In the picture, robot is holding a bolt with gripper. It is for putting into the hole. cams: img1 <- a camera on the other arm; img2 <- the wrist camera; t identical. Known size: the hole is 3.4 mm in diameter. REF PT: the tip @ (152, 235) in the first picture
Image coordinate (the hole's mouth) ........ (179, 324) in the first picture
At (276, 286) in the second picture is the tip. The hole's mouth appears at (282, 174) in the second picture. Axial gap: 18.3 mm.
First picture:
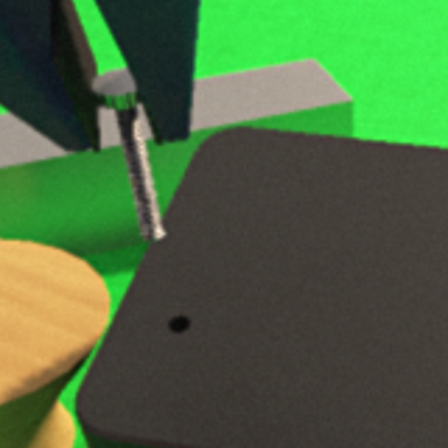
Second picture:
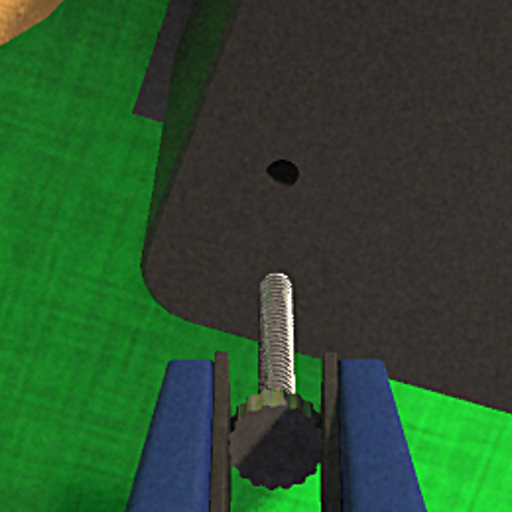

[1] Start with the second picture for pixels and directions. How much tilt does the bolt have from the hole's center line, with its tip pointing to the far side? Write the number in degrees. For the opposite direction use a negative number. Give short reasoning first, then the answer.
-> Tip at (276, 286)
20 mm back along its center line: (276, 418)
If it were straight, that would be at (273, 449)
The difference has a component of 29.8 px to the near side
At about 10.31 px/mm, that's 29.8 / 10.31 = 2.9 mm
Its back end leans asin(2.9 / 20) = 8° that way, so its tip points to the far side
So: 8
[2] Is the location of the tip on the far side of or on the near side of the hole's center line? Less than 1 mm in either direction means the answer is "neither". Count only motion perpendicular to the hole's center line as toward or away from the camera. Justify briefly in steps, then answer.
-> The second picture: tip at (276, 286), hole at (282, 174)
The first picture: tip at (152, 235), hole at (179, 324)
Let g be the gap along the axis, d the offset away from the second picture's camera, and s the offset to the right in the second picture
s ≈ -0.4 mm
In the second picture it looks 9.9 mm out along the axis: 0.54 g + 0.84 d = 9.9
In the first picture it looks 12.6 mm out along the axis: 0.69 g - 0.71 d - 0.14 s = 12.6
Solving: g = 18.2 mm, d = 0.1 mm
So: neither
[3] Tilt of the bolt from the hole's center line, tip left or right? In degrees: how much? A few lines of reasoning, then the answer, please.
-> Tip at (276, 286)
20 mm back along its center line: (276, 418)
If it were straight, that would be at (273, 449)
The difference has a component of 2.3 px right
At about 13.14 px/mm, that's 2.3 / 13.14 = 0.2 mm
Its back end leans asin(0.2 / 20) = 1° that way, so its tip points left
So: 1° left
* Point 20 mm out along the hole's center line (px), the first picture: (153, 225)
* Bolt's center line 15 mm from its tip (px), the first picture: (132, 140)
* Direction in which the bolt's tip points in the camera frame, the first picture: [0.07, 0.77, 0.63]
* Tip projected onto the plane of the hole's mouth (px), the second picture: (277, 174)
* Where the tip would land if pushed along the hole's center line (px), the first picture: (176, 325)
